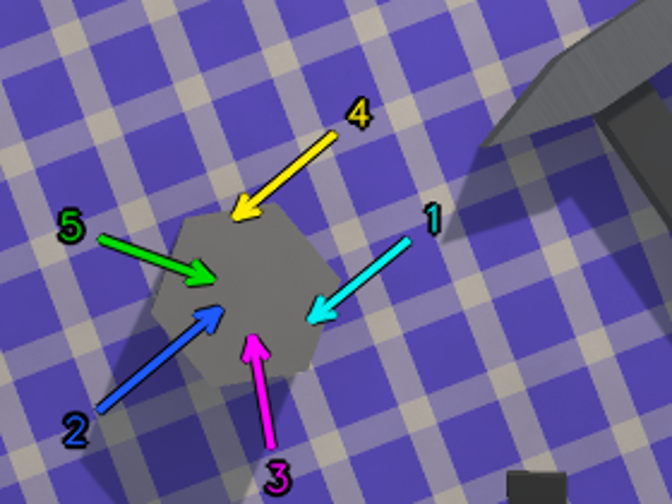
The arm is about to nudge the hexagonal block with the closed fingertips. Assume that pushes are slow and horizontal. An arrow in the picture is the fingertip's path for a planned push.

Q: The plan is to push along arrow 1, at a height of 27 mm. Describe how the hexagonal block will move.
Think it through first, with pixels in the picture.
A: The push goes from (406, 241) to (312, 319).
In the picture, it goes mostly left.
The center of mass is at (244, 292).
The push's line passes below the center of mass.
Pushing left, below the center of mass, turns it clockwise.
Answer: It slides, and turns clockwise by about 25° (seen from above).
